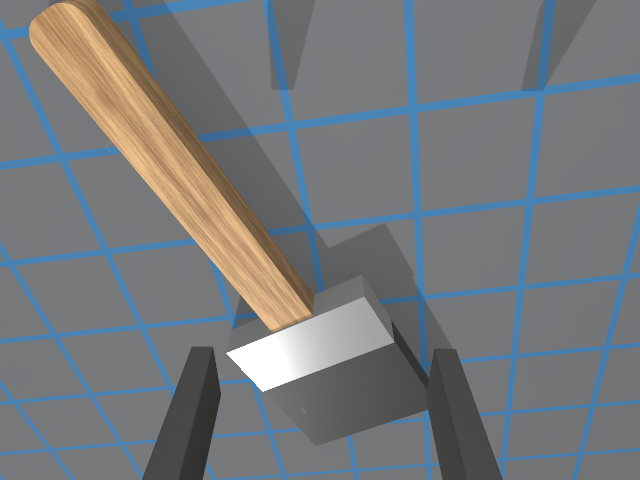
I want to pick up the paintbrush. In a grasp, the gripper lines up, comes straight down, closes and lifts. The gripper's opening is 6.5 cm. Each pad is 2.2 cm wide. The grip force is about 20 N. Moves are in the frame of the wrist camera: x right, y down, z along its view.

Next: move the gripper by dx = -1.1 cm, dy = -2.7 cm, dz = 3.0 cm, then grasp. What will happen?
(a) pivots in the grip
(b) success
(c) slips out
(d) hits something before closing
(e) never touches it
b

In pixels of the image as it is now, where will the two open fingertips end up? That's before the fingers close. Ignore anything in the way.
(204, 276) and (381, 277)
